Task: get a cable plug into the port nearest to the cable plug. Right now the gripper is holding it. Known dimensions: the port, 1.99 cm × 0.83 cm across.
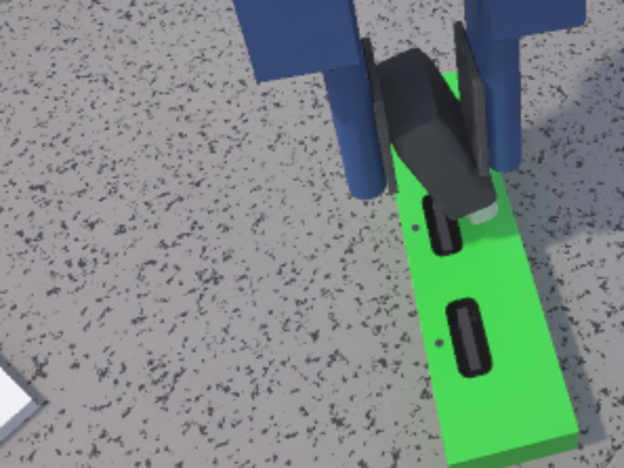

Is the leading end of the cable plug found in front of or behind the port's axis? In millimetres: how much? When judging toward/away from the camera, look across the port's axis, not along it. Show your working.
Lower end at (477, 190), port at (442, 222)
Gap along the axis ≈ 7.3 mm
Pushed straight in, it lands at (477, 206)
Its miss has a component of 13.1 px away from the viewer
Scale that way ≈ 3.22 px/mm
Offset = 13.1 / 3.22 = 4.1 mm
So: 4.1 mm behind
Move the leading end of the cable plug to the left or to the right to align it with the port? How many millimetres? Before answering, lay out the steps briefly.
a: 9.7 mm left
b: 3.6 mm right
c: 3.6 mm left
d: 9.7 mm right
Lower end at (477, 190), port at (442, 222)
Gap along the axis ≈ 7.3 mm
Pushed straight in, it lands at (477, 206)
Its miss has a component of 37.0 px to the right
Scale that way ≈ 3.83 px/mm
Offset = 37.0 / 3.83 = 9.7 mm
So: a
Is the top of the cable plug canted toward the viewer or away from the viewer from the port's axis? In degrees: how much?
3 deg toward
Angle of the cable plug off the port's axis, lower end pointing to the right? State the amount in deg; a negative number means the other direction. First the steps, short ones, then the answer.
Lower end at (477, 190)
30 mm back along its center line: (431, 127)
If it were straight, that would be at (473, 114)
The difference has a component of 43.6 px to the left
At about 4.36 px/mm, that's 43.6 / 4.36 = 10.0 mm
Its top leans asin(10.0 / 30) = 19° that way, so its lower end points to the right
So: 19
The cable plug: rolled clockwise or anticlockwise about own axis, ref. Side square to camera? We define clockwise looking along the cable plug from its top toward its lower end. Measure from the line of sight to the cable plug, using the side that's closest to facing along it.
Clockwise
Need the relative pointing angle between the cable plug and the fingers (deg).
21
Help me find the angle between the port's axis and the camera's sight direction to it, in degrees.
33
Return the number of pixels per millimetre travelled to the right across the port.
3.9
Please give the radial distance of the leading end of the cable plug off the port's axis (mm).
10.5
